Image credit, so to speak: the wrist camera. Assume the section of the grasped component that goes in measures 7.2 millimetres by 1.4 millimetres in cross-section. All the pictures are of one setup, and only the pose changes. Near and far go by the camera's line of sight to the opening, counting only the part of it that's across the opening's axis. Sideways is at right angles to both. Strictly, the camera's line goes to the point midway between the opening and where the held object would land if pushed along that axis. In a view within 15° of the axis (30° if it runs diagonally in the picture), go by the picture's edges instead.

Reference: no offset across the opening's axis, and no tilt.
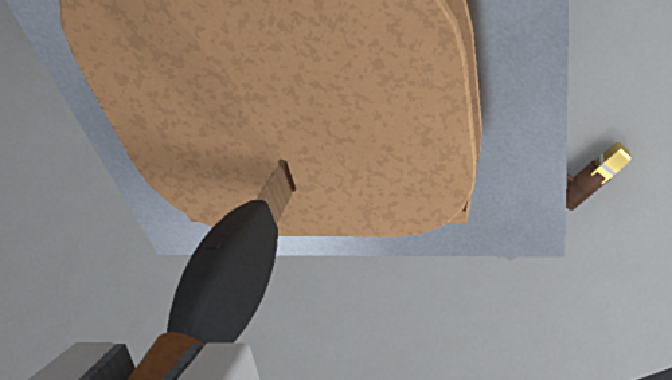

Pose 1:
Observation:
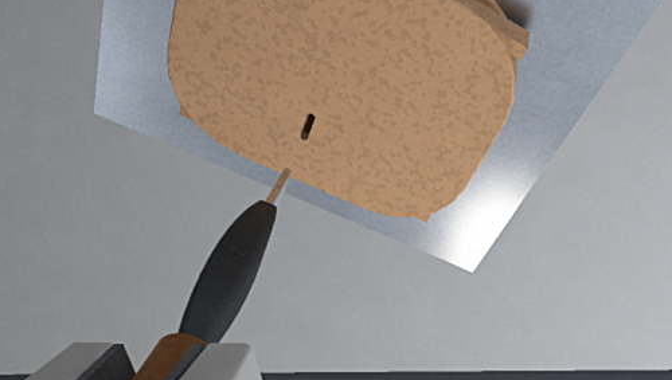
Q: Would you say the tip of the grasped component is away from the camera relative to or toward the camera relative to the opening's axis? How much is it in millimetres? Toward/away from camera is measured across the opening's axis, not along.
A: toward, 3 mm
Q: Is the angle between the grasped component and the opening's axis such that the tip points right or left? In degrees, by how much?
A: 0°
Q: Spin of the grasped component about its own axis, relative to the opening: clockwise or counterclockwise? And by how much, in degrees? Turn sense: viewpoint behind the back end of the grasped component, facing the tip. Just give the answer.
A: counterclockwise, 1°
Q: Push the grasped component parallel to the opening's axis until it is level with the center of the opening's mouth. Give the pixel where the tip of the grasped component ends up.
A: (317, 122)
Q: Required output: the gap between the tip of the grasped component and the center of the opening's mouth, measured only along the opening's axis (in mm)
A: 22 mm

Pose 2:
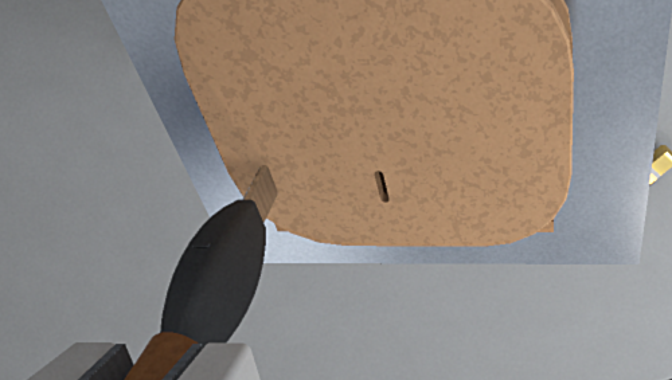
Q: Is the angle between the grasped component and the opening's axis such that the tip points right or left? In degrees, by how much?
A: left, 2°
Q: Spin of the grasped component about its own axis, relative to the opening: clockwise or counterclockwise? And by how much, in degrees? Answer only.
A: 0°
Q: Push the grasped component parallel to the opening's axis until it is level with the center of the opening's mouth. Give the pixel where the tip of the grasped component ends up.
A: (270, 178)
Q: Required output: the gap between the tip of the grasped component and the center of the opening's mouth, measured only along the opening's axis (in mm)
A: 1 mm

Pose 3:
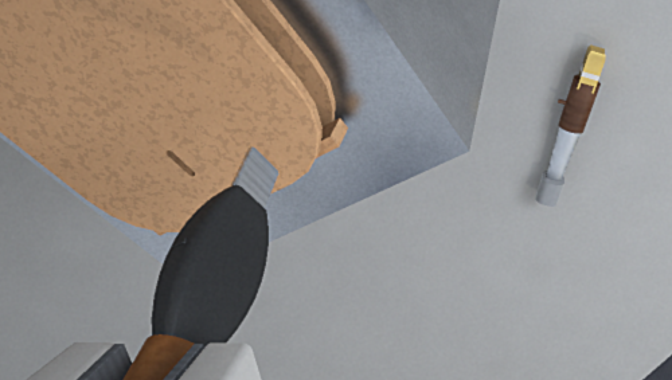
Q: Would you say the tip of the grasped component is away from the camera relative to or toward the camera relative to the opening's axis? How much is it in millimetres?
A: toward, 32 mm
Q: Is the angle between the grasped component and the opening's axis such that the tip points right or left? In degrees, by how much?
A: left, 6°
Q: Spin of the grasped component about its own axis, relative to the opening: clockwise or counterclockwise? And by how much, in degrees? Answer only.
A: clockwise, 4°
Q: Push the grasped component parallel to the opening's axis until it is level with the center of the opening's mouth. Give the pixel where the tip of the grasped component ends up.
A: (298, 106)
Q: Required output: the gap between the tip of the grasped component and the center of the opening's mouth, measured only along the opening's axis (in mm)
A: 21 mm

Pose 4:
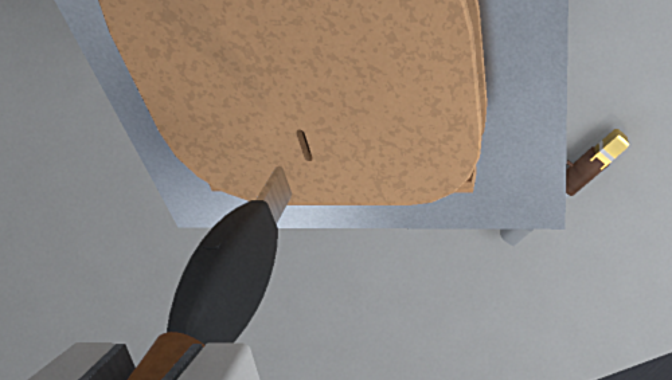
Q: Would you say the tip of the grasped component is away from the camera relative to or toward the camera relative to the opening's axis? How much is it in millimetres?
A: 0 mm
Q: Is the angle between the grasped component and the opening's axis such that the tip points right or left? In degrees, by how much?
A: 0°
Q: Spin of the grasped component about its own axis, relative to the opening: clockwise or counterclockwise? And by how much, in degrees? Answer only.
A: 0°
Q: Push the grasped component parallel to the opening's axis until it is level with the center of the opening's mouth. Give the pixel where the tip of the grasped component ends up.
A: (304, 145)
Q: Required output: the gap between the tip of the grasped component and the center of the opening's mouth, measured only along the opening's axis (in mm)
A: 13 mm

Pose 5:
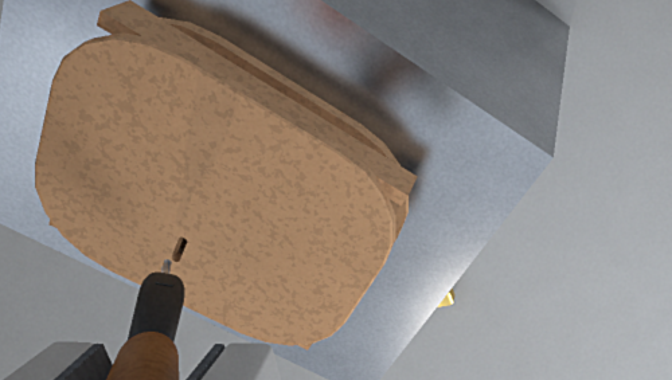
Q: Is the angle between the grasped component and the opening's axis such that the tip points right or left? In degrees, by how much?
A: left, 8°
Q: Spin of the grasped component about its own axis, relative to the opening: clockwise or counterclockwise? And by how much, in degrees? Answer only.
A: counterclockwise, 10°
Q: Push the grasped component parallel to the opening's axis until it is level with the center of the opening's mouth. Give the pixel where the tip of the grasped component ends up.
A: (186, 253)
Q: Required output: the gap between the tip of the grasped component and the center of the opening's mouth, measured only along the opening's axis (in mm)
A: 8 mm

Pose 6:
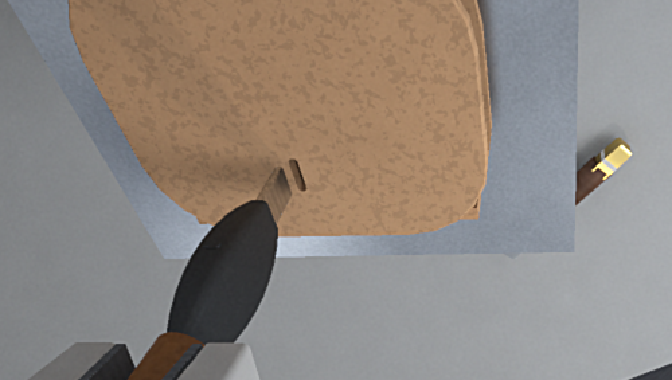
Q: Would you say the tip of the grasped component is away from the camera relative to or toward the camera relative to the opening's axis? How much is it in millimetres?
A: away, 2 mm
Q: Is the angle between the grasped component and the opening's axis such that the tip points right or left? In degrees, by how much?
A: right, 1°
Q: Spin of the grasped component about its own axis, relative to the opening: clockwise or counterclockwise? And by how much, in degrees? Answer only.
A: 0°
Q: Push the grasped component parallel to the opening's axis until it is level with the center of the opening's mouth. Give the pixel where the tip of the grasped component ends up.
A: (286, 177)
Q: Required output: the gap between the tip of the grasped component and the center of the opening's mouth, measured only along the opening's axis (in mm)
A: 1 mm
